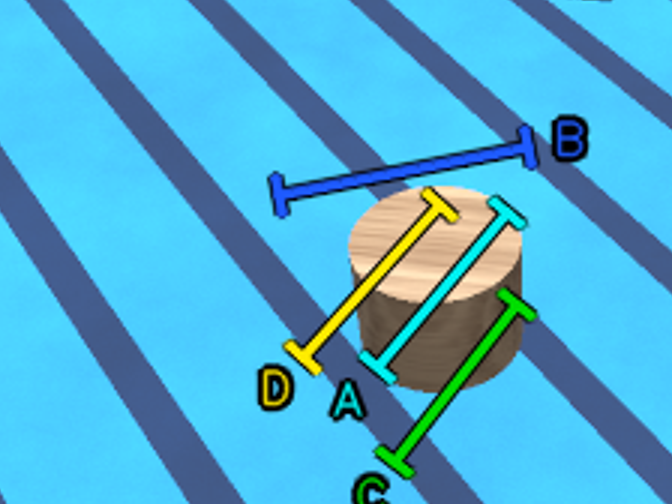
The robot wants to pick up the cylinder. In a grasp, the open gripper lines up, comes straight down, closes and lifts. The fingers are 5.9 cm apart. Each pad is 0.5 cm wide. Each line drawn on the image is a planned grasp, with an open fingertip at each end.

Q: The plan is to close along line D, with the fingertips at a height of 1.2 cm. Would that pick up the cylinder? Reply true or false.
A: false
